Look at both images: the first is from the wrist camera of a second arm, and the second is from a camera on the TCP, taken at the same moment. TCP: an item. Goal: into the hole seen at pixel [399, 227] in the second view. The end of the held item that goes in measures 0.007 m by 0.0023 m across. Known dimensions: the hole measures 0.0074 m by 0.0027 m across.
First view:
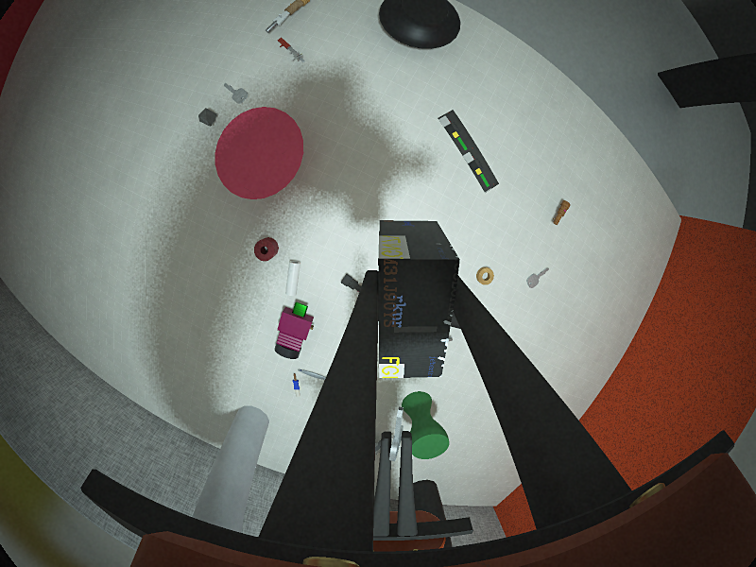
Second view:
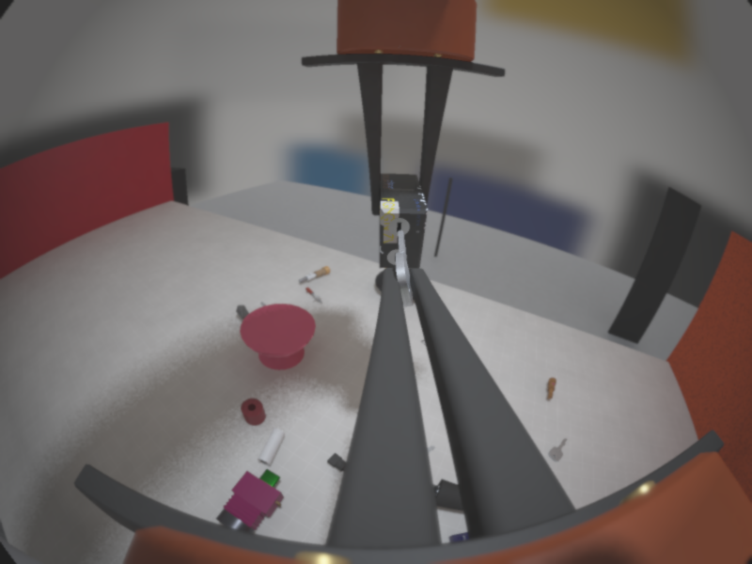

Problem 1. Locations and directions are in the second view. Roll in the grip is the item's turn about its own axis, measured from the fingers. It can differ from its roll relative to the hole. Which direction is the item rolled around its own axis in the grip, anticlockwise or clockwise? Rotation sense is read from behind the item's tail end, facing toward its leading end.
anticlockwise

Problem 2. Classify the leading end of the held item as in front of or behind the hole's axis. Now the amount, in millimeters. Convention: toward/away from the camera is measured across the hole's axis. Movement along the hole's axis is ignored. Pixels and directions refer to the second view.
in front, 10.7 mm

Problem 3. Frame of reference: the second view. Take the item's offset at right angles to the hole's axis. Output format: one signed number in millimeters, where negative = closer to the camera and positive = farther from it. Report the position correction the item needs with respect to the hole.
10.7

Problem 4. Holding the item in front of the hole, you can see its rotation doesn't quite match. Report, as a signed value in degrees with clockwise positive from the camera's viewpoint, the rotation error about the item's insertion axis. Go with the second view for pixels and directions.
-15.0 degrees

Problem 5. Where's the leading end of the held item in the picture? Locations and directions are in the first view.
[400, 408]

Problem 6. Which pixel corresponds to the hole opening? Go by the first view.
[403, 362]

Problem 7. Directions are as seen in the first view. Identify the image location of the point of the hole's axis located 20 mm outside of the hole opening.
[401, 389]

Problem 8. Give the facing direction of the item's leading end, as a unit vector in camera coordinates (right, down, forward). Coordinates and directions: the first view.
[0.02, -0.88, -0.47]

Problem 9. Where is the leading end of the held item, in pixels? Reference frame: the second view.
[401, 233]

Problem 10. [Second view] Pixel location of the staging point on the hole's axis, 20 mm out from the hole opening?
[401, 246]

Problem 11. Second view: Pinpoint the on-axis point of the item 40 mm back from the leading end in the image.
[404, 285]

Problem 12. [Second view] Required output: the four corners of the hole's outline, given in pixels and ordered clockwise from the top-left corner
[397, 222], [401, 222], [400, 232], [396, 232]

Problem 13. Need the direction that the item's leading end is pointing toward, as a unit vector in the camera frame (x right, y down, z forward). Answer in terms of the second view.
[0.02, -0.67, 0.74]

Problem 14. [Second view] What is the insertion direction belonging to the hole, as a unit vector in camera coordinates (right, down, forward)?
[-0.01, -0.68, 0.74]

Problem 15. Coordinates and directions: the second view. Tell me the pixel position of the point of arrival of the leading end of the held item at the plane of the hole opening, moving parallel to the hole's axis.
[398, 212]

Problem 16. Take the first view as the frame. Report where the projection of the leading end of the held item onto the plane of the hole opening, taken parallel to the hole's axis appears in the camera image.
[402, 379]
